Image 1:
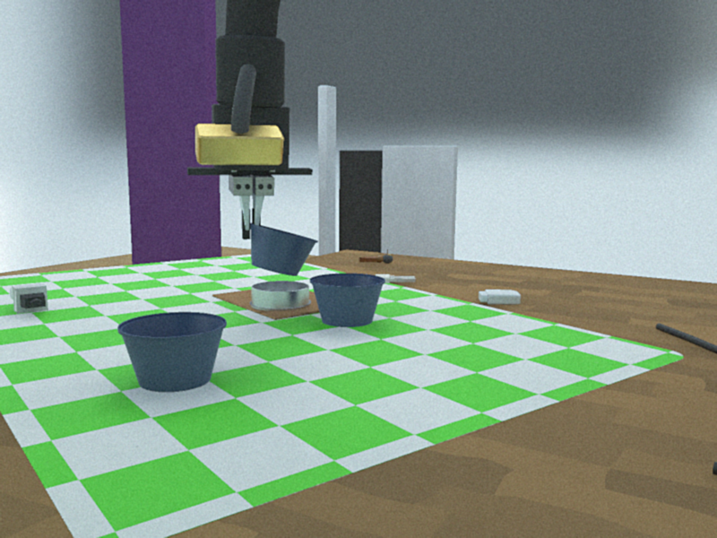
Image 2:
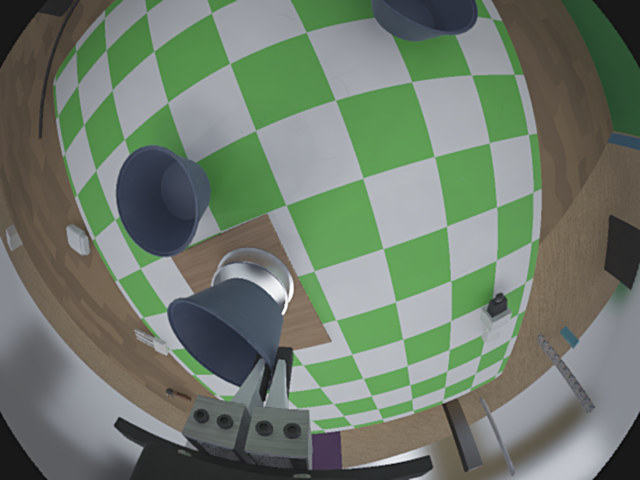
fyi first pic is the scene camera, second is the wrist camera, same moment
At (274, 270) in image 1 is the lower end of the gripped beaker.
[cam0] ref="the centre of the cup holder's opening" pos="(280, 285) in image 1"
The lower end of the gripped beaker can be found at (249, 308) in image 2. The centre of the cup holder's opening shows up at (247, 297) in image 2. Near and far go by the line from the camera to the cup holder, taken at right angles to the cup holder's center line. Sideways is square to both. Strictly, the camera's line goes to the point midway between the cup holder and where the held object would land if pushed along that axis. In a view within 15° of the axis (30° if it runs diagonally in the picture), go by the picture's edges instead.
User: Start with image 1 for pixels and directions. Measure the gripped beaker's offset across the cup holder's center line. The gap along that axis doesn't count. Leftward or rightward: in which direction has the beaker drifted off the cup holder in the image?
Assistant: Leftward

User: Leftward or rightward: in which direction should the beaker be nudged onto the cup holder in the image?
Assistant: Rightward

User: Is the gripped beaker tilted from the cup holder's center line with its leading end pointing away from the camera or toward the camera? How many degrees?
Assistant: toward, 4°

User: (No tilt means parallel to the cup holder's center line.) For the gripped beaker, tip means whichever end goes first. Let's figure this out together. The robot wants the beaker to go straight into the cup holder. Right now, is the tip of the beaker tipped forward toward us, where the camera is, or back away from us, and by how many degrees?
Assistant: Forward toward us, 4 degrees.

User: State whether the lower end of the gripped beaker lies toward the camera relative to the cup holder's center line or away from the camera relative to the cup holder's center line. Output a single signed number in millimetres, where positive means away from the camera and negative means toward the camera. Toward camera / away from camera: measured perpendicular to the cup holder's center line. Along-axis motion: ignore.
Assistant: -5

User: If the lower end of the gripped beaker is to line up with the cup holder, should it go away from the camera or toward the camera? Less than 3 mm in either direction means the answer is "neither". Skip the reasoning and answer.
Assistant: away

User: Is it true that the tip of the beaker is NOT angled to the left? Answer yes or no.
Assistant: no

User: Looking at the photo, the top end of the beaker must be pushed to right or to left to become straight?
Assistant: left
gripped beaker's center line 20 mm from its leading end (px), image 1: (279, 250)
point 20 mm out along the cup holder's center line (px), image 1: (280, 265)
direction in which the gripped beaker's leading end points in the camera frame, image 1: [-0.26, 0.96, 0.05]
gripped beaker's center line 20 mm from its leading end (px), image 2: (232, 330)
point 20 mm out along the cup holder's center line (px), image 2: (239, 316)
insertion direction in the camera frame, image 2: [0.00, -0.39, 0.92]
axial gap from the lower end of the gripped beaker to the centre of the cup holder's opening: 16 mm
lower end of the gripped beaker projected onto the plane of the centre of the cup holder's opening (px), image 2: (256, 292)
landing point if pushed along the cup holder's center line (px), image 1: (274, 286)

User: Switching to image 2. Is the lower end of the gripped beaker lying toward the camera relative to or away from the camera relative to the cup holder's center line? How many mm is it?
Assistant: toward, 6 mm

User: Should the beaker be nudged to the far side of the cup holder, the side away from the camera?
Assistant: Yes
